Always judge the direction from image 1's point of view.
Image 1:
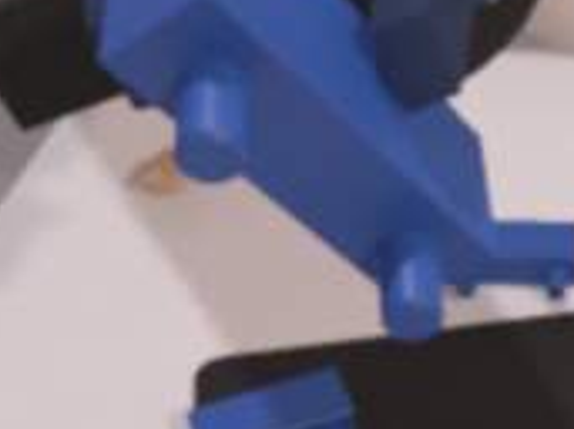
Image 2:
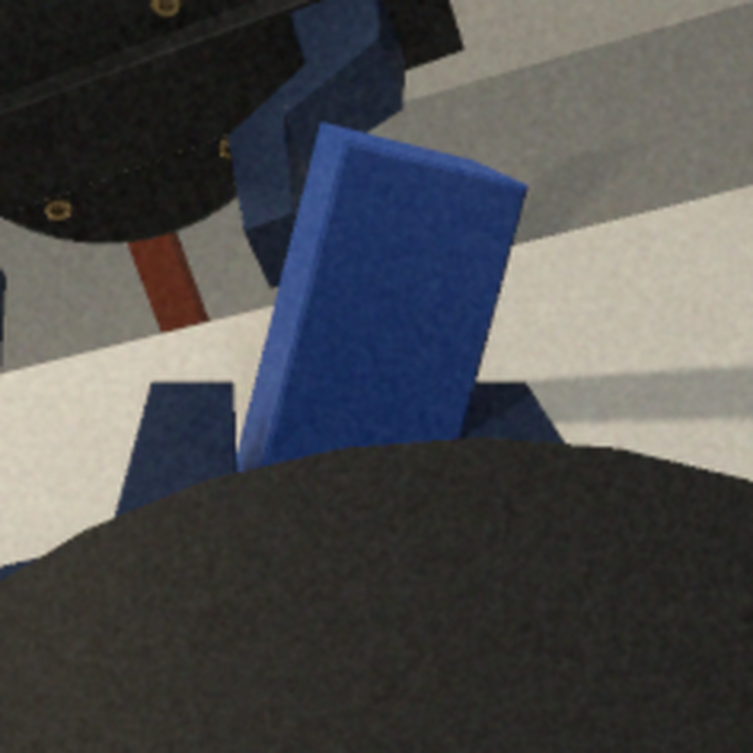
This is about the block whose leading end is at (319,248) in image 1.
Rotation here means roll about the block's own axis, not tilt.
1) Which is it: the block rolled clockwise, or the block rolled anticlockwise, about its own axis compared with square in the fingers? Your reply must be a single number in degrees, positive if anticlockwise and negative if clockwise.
14
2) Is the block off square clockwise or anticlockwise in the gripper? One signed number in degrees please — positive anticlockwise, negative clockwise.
14
